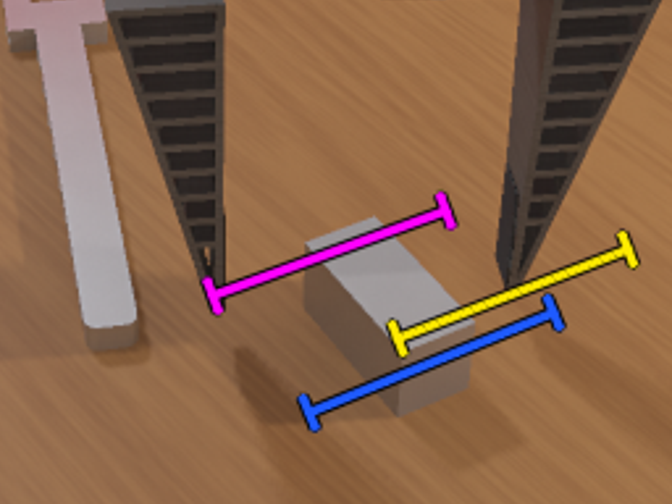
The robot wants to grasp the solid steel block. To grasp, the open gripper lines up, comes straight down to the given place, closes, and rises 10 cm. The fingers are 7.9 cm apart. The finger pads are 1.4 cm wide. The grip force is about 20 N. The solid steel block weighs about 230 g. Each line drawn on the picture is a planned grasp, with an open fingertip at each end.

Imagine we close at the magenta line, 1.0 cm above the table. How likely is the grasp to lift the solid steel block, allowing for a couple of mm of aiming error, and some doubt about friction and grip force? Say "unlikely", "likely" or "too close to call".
unlikely
